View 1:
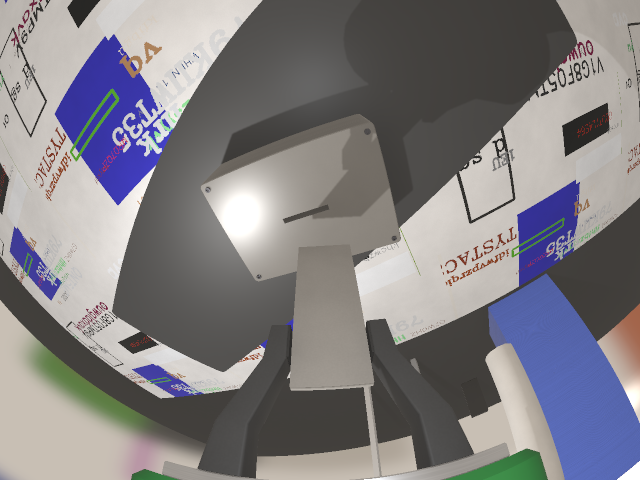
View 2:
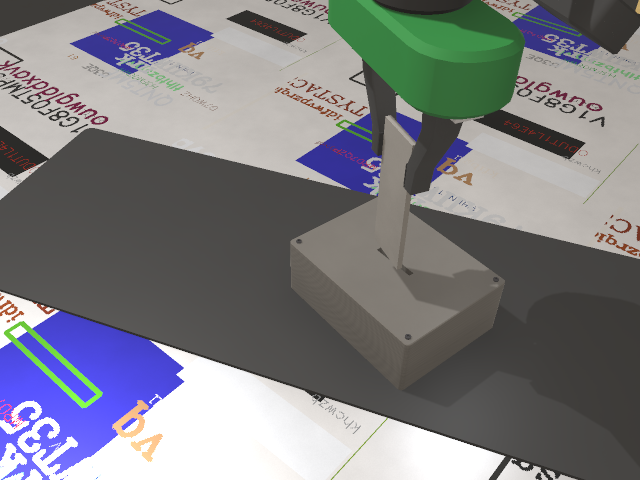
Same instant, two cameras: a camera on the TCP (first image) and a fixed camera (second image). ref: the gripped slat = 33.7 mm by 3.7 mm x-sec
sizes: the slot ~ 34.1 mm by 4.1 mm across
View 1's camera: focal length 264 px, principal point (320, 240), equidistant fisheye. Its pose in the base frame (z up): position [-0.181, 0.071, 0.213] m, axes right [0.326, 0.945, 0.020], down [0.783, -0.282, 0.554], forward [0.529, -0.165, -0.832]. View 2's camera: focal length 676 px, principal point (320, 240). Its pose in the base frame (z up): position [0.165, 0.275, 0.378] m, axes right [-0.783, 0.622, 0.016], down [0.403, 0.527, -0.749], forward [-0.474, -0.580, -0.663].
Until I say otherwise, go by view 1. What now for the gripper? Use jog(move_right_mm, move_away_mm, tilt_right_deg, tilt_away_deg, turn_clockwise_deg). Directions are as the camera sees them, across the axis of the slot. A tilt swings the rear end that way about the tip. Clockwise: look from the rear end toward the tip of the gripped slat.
jog(-12.6, -13.1, 0, 0, -16)
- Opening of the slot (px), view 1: (305, 214)
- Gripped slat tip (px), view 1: (324, 247)
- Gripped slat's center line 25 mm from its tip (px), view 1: (325, 272)
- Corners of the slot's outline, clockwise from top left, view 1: (282, 218), (327, 204), (329, 209), (284, 223)
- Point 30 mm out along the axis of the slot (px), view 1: (304, 237)
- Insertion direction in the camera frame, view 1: [-0.02, -0.55, 0.83]
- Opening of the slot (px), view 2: (394, 261)
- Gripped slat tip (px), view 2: (387, 252)
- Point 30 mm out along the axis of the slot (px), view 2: (398, 229)
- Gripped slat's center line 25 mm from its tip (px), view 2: (390, 224)
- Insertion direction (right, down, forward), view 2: [-0.02, 0.75, 0.66]
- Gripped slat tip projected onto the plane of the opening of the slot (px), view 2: (384, 277)
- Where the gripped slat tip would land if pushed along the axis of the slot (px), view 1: (323, 229)
